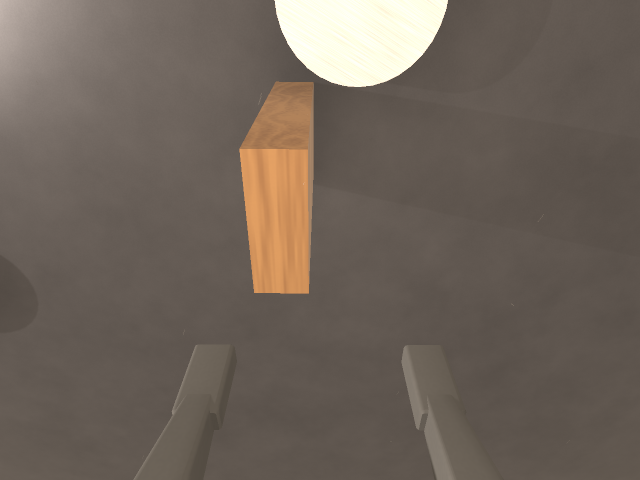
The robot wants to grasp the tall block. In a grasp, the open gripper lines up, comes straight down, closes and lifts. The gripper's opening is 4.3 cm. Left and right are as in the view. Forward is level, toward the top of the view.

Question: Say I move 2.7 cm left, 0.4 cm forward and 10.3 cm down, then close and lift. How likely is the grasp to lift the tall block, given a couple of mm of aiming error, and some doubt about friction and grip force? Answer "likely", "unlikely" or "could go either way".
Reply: could go either way
